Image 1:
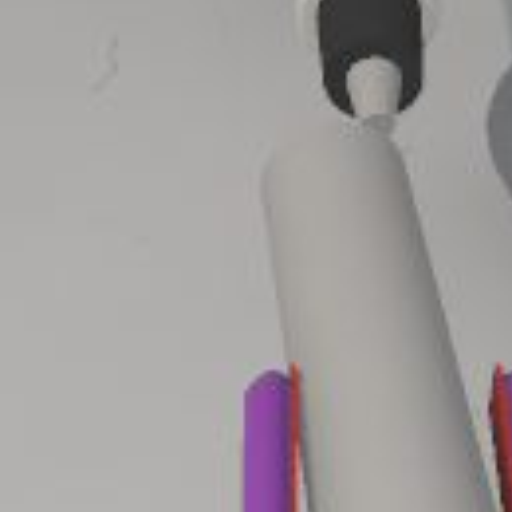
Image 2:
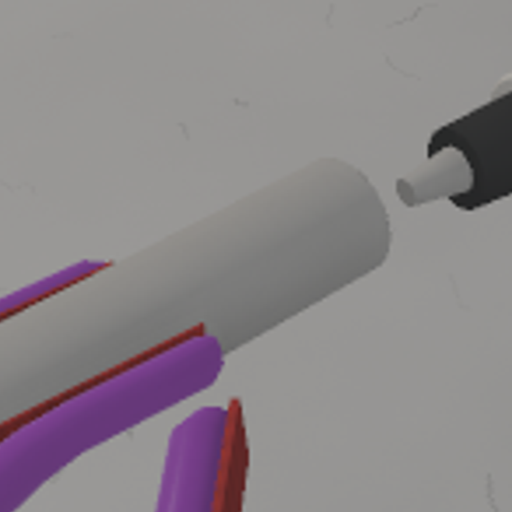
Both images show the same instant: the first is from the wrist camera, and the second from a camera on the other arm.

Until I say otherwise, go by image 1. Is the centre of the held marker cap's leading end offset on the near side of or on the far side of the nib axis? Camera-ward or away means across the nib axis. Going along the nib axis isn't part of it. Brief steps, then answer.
Image 1: leading end at (333, 179), nib at (377, 127)
Image 2: leading end at (348, 213), nib at (405, 192)
Let g be the gap along the axis, d the offset away from image 1's camera, and s the offset to the right in image 1
s ≈ -4.8 mm
In image 1 it looks 4.9 mm out along the axis: 0.62 g + 0.78 d + 0.02 s = 4.9
In image 2 it looks -0.7 mm across the axis (down is positive): 0.85 d + 0.52 s = -0.7
Solving: g = 5.4 mm, d = 2.1 mm
Answer: far side

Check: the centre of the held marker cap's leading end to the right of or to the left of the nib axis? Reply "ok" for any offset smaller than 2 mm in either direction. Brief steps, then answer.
Leading end at (333, 179), nib at (377, 127)
Gap along the axis ≈ 5.3 mm
Pushed straight on, it lands at (331, 146)
Its miss has a component of 46.9 px left
Scale that way ≈ 9.69 px/mm
Offset = 46.9 / 9.69 = 4.8 mm
Answer: left

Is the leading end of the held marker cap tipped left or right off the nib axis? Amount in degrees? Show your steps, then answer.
Leading end at (333, 179)
30 mm back along its center line: (378, 400)
If it were straight, that would be at (342, 403)
The difference has a component of 35.8 px right
At about 11.62 px/mm, that's 35.8 / 11.62 = 3.1 mm
Its tail end leans asin(3.1 / 30) = 6° that way, so its leading end points left
Answer: 6 degrees left
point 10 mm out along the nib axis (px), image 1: (382, 190)
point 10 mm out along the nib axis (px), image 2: (339, 223)
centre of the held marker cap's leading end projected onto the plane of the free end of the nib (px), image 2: (382, 197)
